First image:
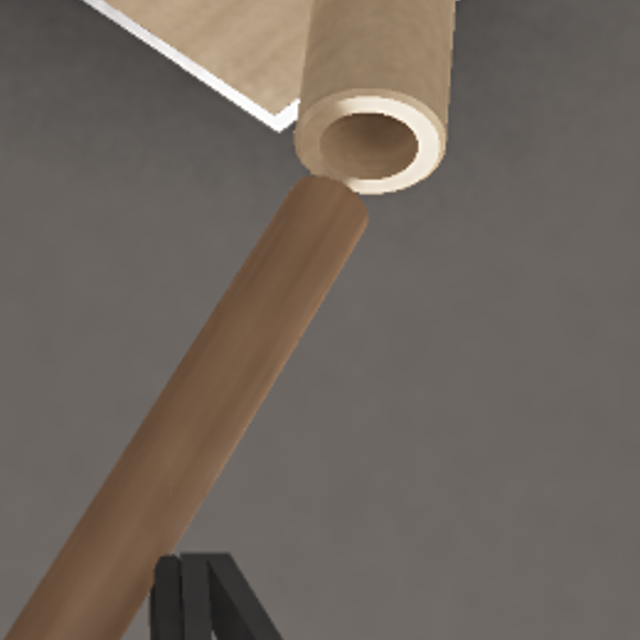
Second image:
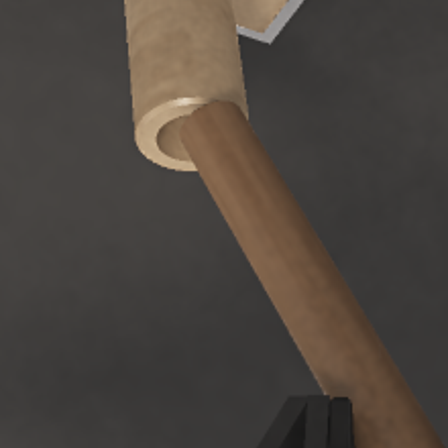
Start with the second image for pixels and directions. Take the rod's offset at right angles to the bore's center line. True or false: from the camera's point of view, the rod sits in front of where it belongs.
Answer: True
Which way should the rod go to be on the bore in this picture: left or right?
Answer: left
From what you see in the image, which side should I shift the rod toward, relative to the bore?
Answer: The left
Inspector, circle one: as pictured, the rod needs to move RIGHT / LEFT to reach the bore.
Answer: Left
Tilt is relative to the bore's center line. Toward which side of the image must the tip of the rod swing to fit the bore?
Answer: Right
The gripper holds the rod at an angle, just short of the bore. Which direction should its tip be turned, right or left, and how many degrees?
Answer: Right, 19 degrees
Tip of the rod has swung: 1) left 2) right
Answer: 1
